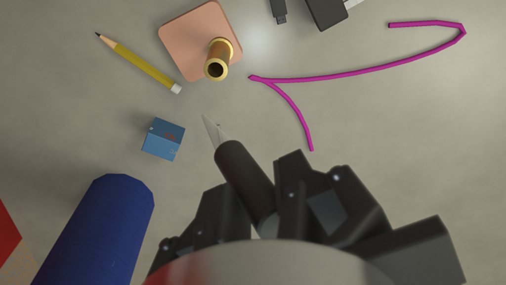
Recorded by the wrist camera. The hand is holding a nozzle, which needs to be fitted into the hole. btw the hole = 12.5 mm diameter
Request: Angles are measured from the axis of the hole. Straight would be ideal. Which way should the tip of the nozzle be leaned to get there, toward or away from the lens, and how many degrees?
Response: Toward the lens, 9°

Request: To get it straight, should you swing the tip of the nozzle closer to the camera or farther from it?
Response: closer

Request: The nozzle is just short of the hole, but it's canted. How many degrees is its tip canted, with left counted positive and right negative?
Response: +22°

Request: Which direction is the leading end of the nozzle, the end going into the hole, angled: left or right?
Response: left

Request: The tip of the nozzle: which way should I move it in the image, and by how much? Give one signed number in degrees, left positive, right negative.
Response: -22°
